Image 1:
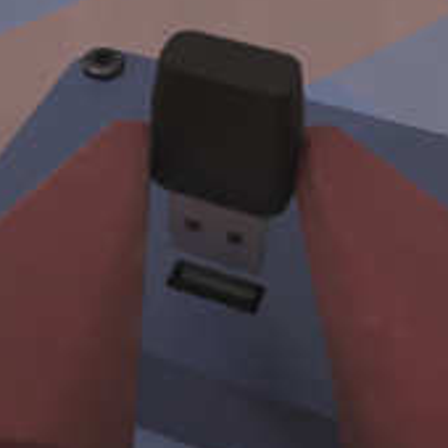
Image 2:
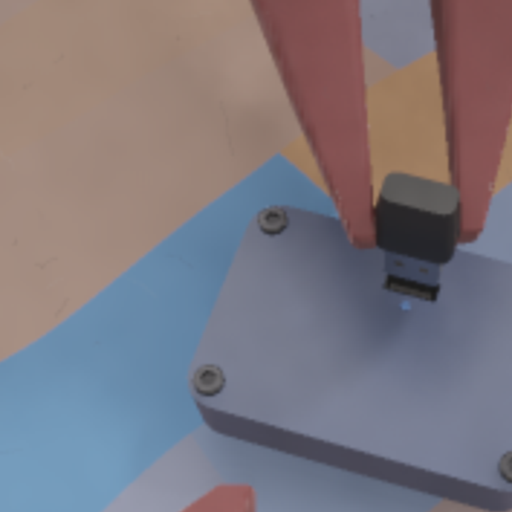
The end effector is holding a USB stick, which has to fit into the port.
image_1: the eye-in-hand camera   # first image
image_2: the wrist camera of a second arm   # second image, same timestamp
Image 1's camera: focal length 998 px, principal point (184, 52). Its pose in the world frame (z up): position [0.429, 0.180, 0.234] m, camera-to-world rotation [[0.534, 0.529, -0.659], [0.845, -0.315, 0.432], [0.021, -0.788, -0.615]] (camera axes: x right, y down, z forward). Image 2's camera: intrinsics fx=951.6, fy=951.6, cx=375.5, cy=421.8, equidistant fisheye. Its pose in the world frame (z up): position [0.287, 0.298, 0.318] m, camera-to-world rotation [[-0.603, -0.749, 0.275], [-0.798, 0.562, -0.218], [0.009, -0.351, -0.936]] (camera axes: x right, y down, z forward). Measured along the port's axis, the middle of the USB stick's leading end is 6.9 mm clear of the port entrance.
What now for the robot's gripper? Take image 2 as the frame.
It's lined up and straight, so slide it straight in.

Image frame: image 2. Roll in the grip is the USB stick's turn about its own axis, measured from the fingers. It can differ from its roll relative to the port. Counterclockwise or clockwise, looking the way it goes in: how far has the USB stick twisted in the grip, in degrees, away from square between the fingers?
clockwise, 21 degrees

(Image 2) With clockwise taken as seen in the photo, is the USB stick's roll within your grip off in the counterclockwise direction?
No

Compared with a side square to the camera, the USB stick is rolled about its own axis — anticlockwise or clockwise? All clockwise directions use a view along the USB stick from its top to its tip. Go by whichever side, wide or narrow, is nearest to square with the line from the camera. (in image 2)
clockwise

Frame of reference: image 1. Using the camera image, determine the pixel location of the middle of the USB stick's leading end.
(218, 249)

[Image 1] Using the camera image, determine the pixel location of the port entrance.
(215, 286)

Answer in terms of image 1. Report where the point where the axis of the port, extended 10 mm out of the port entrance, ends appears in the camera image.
(219, 233)

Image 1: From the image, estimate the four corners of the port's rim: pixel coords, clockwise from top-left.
(178, 258), (267, 286), (255, 315), (164, 285)

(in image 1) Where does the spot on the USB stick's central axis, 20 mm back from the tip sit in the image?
(225, 131)

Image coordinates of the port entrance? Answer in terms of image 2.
(411, 286)

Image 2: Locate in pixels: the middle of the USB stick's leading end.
(412, 271)

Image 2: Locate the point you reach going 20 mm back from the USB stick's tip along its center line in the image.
(417, 221)

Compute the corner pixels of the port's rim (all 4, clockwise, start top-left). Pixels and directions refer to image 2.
(388, 270), (441, 284), (435, 302), (382, 288)

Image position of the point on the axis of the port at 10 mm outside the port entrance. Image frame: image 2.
(413, 264)

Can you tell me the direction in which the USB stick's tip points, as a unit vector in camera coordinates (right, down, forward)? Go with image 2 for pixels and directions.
[-0.01, 0.36, 0.93]

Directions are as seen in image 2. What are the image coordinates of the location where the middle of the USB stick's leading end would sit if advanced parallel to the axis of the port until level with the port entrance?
(411, 286)

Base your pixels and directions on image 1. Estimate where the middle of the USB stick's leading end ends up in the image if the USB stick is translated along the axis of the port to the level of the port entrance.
(216, 285)

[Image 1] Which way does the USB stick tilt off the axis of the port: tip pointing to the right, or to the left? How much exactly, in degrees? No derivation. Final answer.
0°
